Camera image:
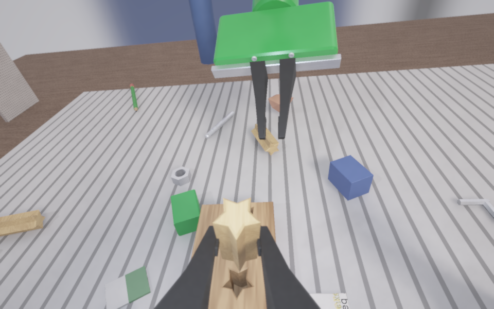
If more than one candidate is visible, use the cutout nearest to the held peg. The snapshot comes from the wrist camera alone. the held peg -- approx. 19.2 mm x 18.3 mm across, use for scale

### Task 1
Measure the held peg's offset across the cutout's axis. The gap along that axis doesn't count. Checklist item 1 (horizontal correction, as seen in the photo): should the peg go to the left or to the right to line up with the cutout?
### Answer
Left

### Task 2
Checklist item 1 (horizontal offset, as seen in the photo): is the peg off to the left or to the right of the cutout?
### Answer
Right

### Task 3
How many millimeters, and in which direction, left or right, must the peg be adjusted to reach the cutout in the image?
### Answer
5 mm, left

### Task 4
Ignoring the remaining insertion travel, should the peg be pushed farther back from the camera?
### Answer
Yes.

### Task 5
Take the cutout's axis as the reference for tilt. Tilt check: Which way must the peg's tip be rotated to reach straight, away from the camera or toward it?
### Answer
The tip must be rotated 14° toward the camera.

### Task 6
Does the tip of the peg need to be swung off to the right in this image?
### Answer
Yes.

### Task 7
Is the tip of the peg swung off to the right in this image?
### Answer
No.
